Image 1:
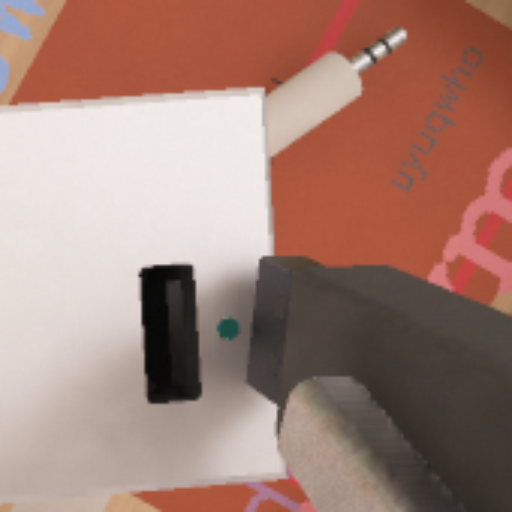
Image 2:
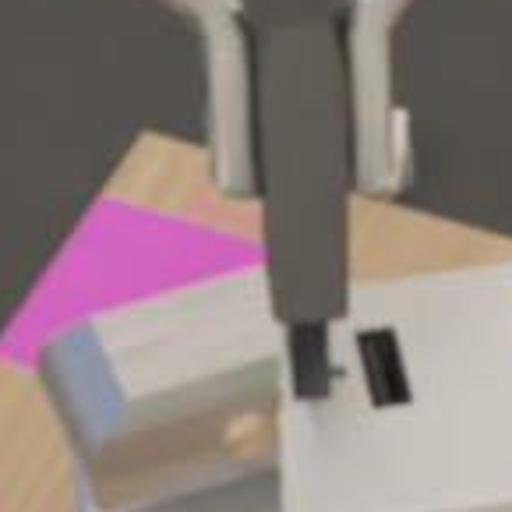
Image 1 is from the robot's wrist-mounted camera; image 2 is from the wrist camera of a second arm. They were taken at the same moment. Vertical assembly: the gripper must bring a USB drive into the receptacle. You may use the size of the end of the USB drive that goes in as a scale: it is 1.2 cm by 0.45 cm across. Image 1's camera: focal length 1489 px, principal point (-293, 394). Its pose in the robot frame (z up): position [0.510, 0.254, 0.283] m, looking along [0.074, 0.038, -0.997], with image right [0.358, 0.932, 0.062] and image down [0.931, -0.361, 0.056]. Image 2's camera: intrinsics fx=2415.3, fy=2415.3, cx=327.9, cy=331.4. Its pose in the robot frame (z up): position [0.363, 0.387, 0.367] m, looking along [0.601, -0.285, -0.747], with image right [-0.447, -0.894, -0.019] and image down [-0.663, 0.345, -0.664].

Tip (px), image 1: (275, 320)
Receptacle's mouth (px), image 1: (170, 333)
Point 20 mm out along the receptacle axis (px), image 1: (265, 337)
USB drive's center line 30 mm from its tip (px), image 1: (443, 417)
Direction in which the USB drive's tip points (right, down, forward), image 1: [-0.03, -0.28, 0.96]
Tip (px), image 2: (307, 371)
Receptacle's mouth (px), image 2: (383, 367)
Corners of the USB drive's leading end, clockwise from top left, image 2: (284, 343), (321, 341), (331, 400), (293, 403)
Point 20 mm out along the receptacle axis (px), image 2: (383, 251)
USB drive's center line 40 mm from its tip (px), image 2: (300, 74)
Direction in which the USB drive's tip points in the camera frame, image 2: [0.01, 0.82, 0.58]
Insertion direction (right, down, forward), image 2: [0.02, 0.66, 0.75]
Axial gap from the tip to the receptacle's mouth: 0.17 cm
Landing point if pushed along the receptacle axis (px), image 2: (308, 381)
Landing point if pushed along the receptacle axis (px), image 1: (267, 320)
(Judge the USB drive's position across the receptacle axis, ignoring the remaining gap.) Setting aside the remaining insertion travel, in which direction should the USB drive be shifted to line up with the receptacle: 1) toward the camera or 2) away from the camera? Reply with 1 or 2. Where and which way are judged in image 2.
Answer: 2
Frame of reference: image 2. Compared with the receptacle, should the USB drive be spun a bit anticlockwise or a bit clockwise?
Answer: anticlockwise
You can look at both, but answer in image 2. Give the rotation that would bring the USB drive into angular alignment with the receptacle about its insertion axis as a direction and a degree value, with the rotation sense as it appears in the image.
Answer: anticlockwise 4 deg
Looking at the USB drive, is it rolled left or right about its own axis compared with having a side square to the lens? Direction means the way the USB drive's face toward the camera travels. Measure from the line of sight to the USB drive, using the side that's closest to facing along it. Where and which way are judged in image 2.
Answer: Right
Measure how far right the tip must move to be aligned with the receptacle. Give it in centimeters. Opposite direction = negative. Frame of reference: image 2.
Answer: +0.90
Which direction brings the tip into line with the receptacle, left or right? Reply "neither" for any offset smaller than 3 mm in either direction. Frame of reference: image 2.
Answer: Right
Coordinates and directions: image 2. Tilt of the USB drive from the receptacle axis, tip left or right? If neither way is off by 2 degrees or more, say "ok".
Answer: ok
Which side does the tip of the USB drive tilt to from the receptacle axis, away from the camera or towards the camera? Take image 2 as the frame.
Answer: Towards
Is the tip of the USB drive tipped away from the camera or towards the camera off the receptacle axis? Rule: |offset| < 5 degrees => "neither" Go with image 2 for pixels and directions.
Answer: Towards
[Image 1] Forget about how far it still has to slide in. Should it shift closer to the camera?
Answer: Yes
